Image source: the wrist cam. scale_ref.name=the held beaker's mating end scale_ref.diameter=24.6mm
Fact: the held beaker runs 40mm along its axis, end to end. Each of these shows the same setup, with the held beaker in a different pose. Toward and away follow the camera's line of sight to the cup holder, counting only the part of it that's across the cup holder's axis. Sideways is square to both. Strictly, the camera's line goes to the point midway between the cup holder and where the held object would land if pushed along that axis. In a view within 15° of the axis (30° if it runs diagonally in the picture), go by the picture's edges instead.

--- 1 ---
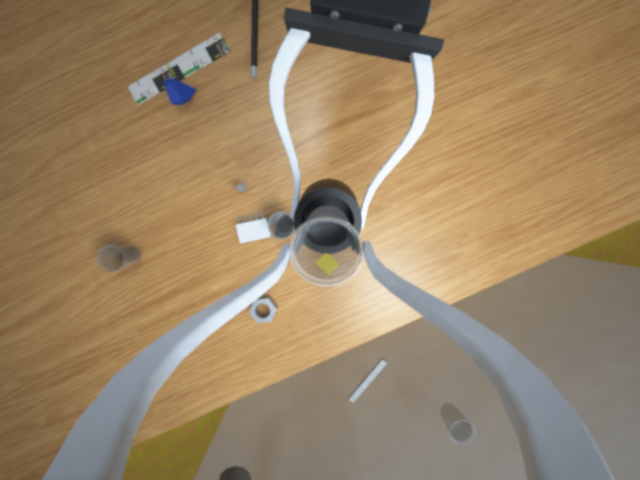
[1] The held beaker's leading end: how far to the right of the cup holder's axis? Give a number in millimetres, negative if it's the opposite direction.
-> 0.0
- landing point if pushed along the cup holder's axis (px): [327, 222]
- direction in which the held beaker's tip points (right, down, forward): [0.04, -0.36, 0.93]

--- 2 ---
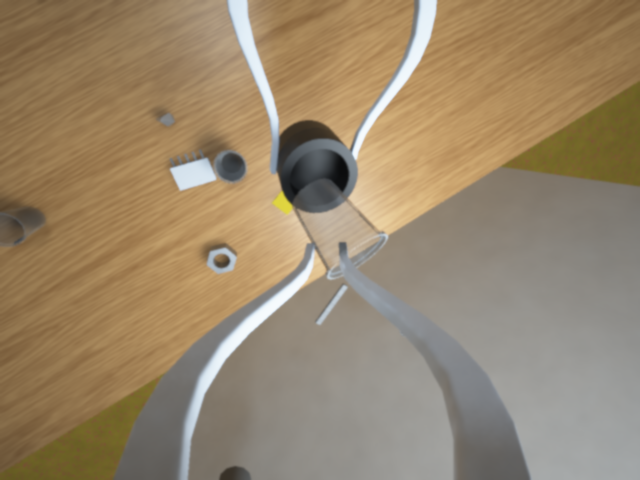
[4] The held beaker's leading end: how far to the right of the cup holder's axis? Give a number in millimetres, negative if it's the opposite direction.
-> -7.4
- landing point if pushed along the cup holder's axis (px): [309, 189]
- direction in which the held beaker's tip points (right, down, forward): [-0.53, -0.77, 0.35]

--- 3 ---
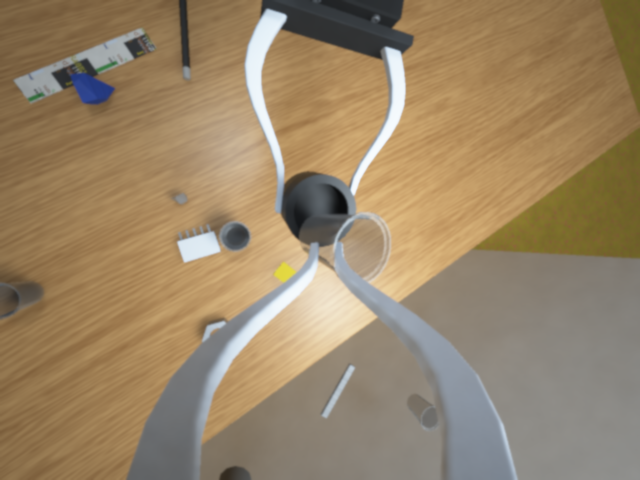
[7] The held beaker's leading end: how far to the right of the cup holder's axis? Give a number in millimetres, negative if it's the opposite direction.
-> -3.2
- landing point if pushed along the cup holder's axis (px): [316, 233]
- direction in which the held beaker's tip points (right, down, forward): [-0.52, -0.17, 0.83]
